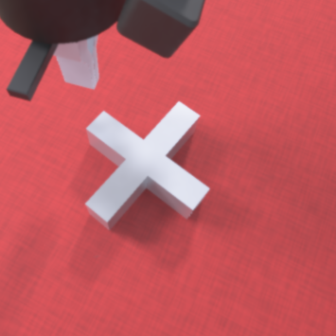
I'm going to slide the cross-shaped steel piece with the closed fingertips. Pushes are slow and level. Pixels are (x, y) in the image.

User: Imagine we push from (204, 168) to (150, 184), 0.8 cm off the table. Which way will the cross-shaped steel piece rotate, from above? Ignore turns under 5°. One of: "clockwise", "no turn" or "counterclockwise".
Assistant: clockwise
